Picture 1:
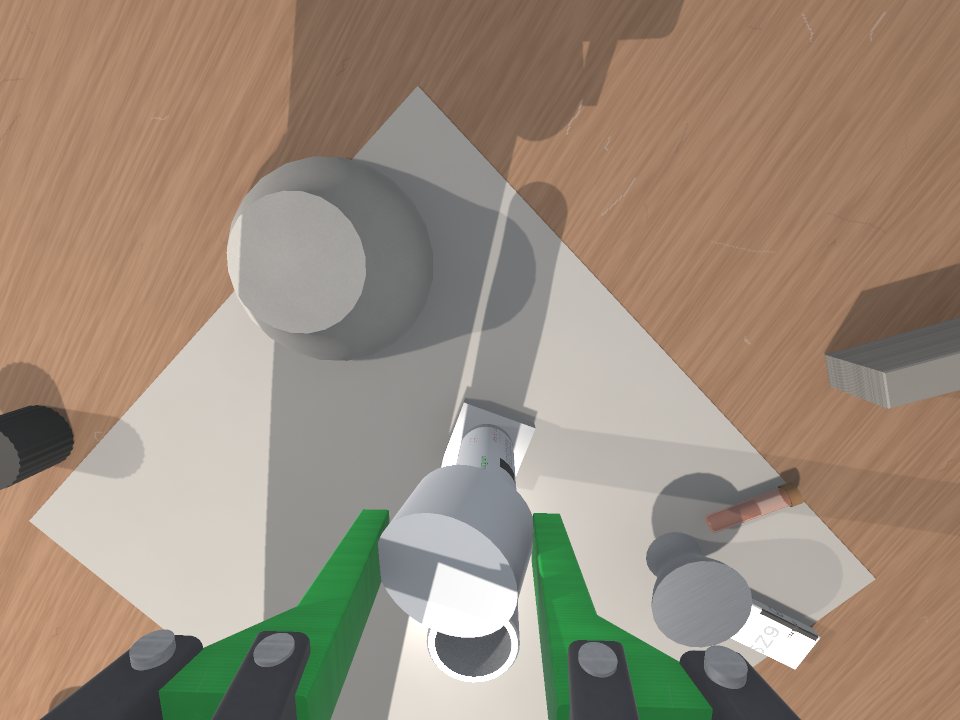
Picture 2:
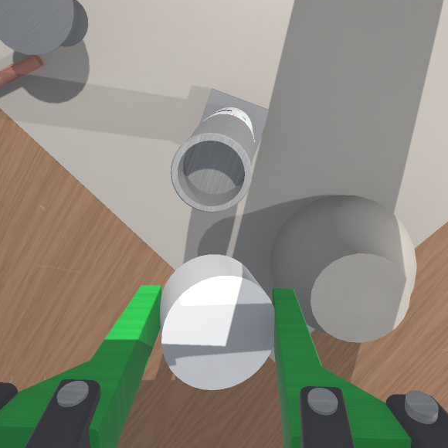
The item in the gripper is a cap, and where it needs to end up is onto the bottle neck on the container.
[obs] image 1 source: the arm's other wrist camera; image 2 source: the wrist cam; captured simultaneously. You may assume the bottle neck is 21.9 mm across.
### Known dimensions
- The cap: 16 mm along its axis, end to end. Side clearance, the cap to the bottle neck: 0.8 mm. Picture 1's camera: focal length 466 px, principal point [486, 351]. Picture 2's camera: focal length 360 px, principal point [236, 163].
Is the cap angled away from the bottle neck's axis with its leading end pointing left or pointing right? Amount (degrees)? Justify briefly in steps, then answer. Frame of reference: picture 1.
Leading end at [471, 520]
10 mm back along its center line: [455, 554]
If it were straight, that would be at [468, 550]
The difference has a component of 13.4 px left
At about 5.31 px/mm, that's 13.4 / 5.31 = 2.5 mm
Its rear end leans asin(2.5 / 10) = 14° that way, so its leading end points right
Answer: 14° right
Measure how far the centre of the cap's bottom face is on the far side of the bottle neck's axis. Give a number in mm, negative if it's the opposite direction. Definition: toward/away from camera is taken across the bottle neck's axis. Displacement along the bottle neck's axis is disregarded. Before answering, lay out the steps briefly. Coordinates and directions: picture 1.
Picture 1: leading end at [471, 520], bottle neck at [473, 644]
Picture 2: leading end at [210, 302], bottle neck at [211, 174]
Let g be the gap along the axis, d the offset away from picture 1's camera, and s the offset to the right in picture 1
s ≈ -2.5 mm
In picture 1 it looks -21.7 mm out along the axis: 0.69 g + 0.72 d + 0.01 s = -21.7
In picture 2 it looks 32.2 mm out along the axis: 0.25 g - 0.92 d + 0.31 s = 32.2
Solving: g = 4.7 mm, d = -34.6 mm
Answer: -34.6
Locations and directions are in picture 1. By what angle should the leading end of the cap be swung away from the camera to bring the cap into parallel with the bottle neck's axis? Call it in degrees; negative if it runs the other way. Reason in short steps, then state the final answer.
Leading end at [471, 520]
10 mm back along its center line: [455, 554]
If it were straight, that would be at [468, 550]
The difference has a component of 7.0 px farther from the camera
At about 4.74 px/mm, that's 7.0 / 4.74 = 1.5 mm
Its rear end leans asin(1.5 / 10) = 9° that way, so its leading end points closer to the camera
Answer: +9
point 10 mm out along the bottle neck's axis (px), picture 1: [470, 682]
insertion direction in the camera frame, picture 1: [0.03, -0.20, 0.98]
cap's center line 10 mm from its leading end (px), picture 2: [217, 320]
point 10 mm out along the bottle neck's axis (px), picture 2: [206, 183]
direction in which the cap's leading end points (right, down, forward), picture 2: [-0.24, -0.07, 0.97]
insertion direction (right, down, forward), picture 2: [0.03, -0.20, 0.98]
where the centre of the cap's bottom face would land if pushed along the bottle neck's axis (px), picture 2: [211, 292]
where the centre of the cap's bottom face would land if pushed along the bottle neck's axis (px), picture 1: [473, 508]
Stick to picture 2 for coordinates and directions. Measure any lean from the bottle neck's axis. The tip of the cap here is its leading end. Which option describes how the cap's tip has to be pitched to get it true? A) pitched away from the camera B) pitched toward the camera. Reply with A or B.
B
